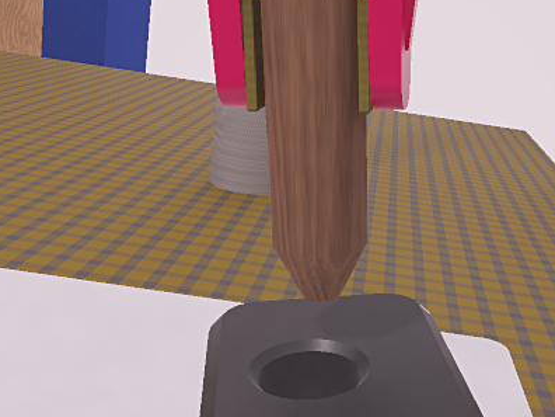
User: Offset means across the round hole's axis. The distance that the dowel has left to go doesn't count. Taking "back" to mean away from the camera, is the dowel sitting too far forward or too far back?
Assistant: too far back
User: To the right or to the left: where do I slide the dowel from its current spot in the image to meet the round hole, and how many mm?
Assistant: To the left, 2 mm
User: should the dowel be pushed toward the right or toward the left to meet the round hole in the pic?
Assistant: toward the left
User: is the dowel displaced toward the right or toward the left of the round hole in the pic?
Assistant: toward the right
